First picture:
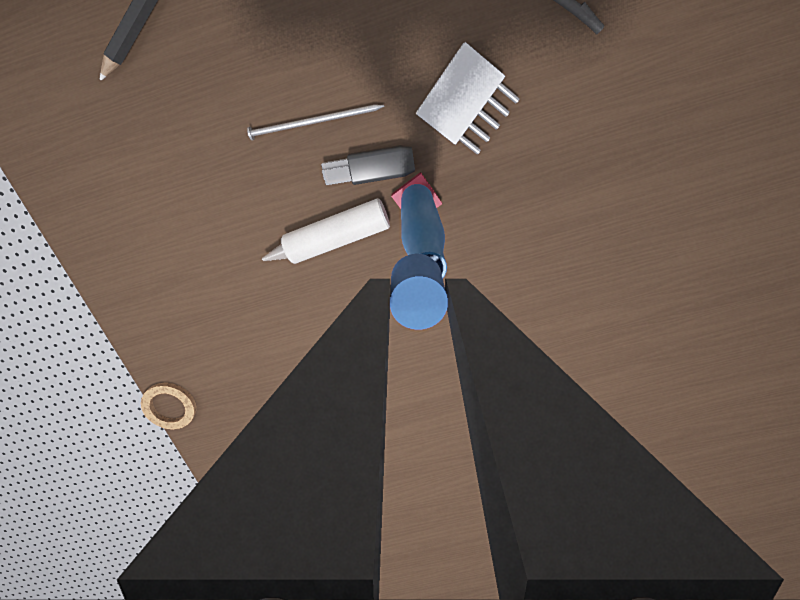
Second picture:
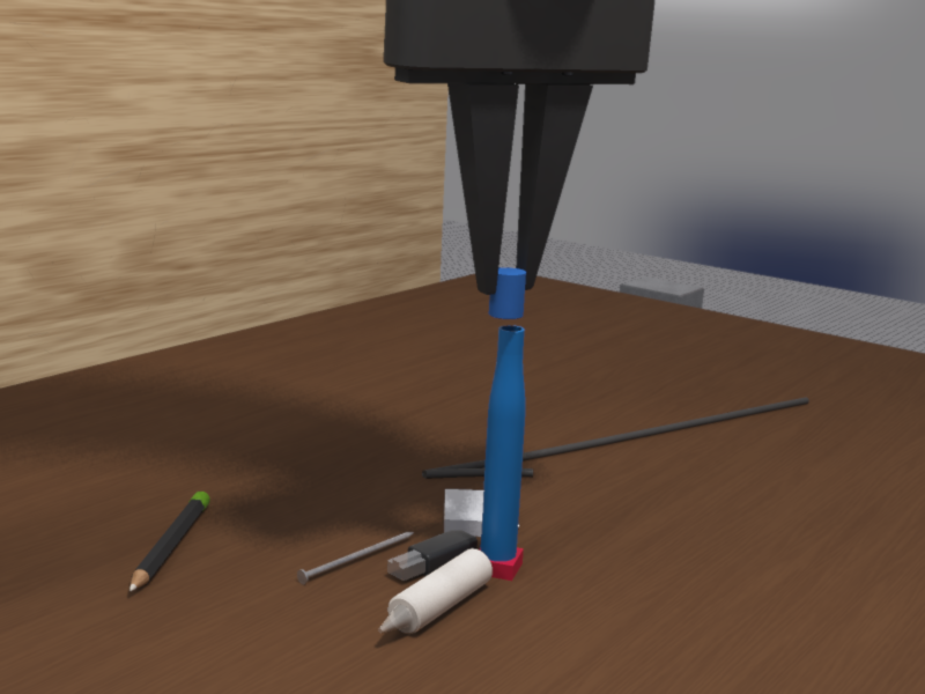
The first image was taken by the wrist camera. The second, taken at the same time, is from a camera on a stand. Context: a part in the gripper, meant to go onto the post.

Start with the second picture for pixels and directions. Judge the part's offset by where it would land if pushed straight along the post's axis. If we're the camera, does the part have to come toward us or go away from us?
away from us

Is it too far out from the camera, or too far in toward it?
Too far in toward the camera, 3 mm.

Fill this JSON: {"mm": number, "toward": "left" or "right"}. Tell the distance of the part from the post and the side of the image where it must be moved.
{"mm": 3, "toward": "right"}

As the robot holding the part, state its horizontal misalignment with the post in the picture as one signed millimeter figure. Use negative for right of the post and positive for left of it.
+3 mm

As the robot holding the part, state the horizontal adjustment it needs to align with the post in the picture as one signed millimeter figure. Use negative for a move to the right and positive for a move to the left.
-3 mm
